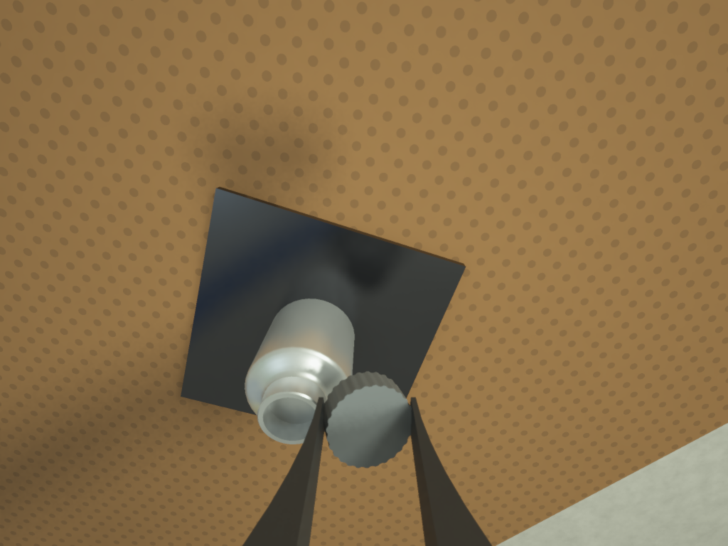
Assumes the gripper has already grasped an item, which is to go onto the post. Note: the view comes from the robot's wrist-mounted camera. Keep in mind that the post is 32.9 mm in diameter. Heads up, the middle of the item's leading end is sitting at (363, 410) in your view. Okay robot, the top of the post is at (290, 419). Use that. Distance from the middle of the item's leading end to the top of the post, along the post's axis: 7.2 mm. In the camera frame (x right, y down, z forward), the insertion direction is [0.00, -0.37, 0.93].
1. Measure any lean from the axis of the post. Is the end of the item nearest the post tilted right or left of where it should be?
left
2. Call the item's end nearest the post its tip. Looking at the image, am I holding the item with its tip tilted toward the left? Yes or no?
Yes
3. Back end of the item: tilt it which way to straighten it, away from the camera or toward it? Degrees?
Away from the camera, 14°
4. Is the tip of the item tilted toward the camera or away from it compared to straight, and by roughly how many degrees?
Away from the camera, 14°
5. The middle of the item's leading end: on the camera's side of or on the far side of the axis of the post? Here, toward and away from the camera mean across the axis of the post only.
Camera's side
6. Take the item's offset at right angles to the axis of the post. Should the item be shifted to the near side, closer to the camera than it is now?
No
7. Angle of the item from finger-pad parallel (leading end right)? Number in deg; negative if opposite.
-14
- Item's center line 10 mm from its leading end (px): (369, 422)
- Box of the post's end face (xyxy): [258, 393, 322, 444]
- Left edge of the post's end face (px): (258, 415)
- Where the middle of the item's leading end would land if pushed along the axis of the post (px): (363, 399)
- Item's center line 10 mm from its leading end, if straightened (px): (363, 427)
